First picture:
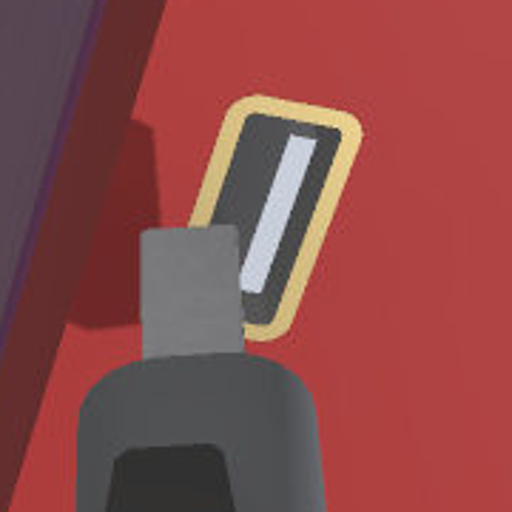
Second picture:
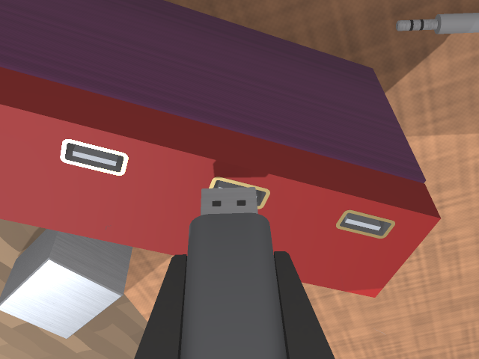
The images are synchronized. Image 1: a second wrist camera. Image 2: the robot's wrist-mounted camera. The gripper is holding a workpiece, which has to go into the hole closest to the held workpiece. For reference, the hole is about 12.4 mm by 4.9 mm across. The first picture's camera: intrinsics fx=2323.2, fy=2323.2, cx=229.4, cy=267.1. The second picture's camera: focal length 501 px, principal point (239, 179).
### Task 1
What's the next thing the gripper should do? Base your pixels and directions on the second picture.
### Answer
Tilt the workpiece's tail end 3° away from the camera, pivoting on its tip. Twist it 20° clockwise, as seen from its tail end. Move the workpiece 2.3 mm right and 3.6 mm away from the camera. Then guide it straight in.
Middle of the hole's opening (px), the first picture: (259, 222)
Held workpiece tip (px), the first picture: (196, 324)
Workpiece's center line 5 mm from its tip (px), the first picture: (199, 390)
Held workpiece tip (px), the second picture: (228, 195)
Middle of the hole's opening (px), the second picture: (238, 193)
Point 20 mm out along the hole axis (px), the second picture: (240, 257)
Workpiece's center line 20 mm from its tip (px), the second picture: (230, 259)
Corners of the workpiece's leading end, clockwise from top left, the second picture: (201, 187), (255, 186), (255, 202), (202, 203)
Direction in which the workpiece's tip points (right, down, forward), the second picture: [-0.04, -0.59, 0.80]
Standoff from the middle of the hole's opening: 4.7 mm
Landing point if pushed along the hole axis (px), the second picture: (228, 181)
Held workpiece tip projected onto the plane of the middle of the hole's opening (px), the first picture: (189, 266)
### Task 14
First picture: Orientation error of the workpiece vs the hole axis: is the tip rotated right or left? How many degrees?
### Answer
3° right
